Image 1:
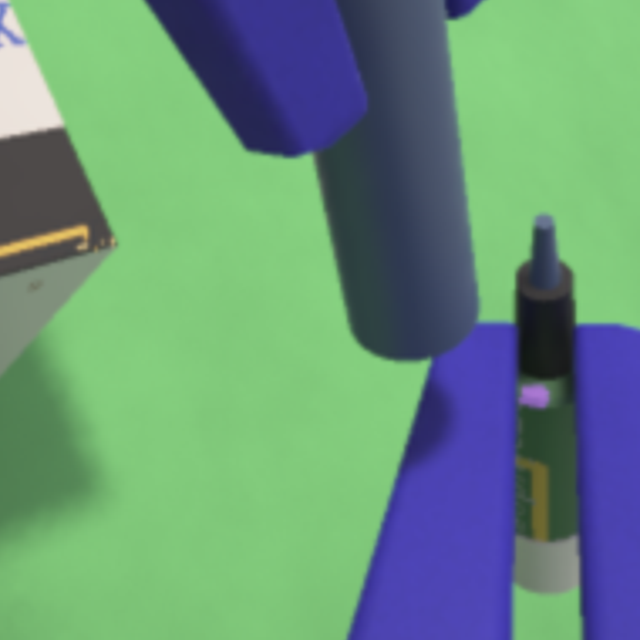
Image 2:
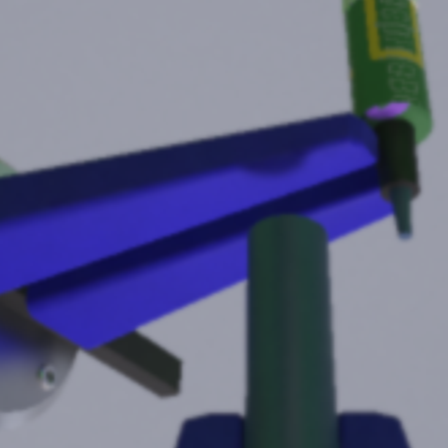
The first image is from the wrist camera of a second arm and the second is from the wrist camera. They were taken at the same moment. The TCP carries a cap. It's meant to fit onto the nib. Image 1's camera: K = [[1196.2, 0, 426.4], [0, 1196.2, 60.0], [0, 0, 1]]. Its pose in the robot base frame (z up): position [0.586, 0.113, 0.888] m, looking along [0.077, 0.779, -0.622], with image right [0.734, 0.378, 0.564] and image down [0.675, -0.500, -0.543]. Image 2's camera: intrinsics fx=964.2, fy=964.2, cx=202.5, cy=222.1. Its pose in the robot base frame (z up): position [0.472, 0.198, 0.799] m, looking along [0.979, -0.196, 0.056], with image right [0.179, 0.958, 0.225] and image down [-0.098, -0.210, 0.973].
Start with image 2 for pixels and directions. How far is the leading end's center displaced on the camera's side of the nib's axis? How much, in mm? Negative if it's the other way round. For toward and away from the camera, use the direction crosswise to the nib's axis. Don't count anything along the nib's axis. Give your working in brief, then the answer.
Image 2: leading end at (287, 237), nib at (405, 236)
Image 1: leading end at (413, 312), nib at (544, 221)
Let g be the gap along the axis, d the offset away from image 2's camera, and s the offset to the right in image 2
s ≈ -16.6 mm
In image 2 it looks -1.6 mm out along the axis: 0.84 g + 0.54 d + 0.04 s = -1.6
In image 1 it looks -11.2 mm across the axis (right is positive): 0.91 d + 0.42 s = -11.2
Solving: g = 1.9 mm, d = -4.6 mm
Answer: 4.6

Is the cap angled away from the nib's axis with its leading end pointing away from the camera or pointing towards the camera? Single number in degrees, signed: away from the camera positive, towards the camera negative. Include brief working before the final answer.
If it were straight, the cap would be seen about 57° from end-on
It's seen about 54° from end-on
Its tail end leans 57 - 54 = 3° towards the camera, so its leading end points away from the camera
Answer: 3

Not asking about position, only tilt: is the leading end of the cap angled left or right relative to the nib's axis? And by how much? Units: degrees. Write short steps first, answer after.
Leading end at (287, 237)
30 mm back along its center line: (291, 435)
If it were straight, that would be at (293, 439)
The difference has a component of 1.5 px left
At about 8.11 px/mm, that's 1.5 / 8.11 = 0.2 mm
Its tail end leans asin(0.2 / 30) = 0° that way
Answer: 0°

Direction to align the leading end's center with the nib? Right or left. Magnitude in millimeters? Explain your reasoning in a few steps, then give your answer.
Leading end at (287, 237), nib at (405, 236)
Gap along the axis ≈ 1.8 mm
Pushed straight on, it lands at (287, 226)
Its miss has a component of 117.0 px left
Scale that way ≈ 7.06 px/mm
Offset = 117.0 / 7.06 = 16.6 mm
Answer: 16.6 mm right
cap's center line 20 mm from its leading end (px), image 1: (384, 132)
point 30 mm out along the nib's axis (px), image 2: (427, 434)
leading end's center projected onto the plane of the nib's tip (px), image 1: (415, 326)
